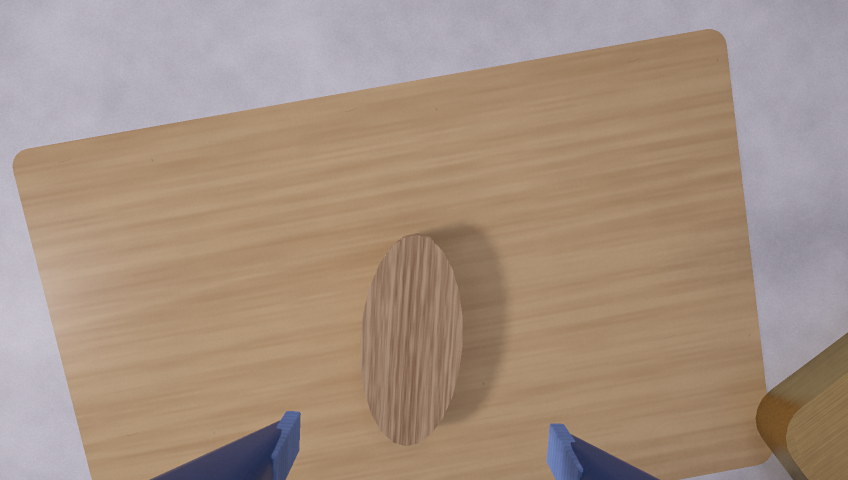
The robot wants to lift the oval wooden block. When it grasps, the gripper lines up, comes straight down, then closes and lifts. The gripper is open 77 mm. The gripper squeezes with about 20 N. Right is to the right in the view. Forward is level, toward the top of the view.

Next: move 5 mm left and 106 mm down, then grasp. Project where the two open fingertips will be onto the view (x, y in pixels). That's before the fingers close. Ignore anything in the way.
(341, 332) and (480, 339)

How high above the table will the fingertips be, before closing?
6 mm

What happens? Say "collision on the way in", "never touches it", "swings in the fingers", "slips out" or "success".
success

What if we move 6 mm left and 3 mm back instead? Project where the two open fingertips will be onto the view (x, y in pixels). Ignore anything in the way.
(281, 441) and (529, 452)

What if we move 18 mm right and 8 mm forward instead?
(357, 405) and (604, 416)
